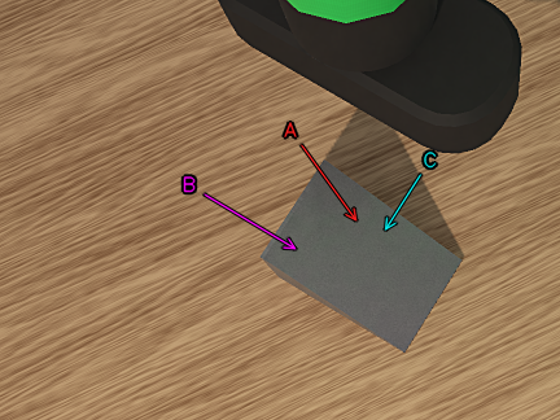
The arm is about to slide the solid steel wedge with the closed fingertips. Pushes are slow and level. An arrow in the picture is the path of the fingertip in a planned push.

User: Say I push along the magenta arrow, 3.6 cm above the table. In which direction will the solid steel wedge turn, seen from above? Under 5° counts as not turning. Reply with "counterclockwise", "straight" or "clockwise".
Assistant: counterclockwise
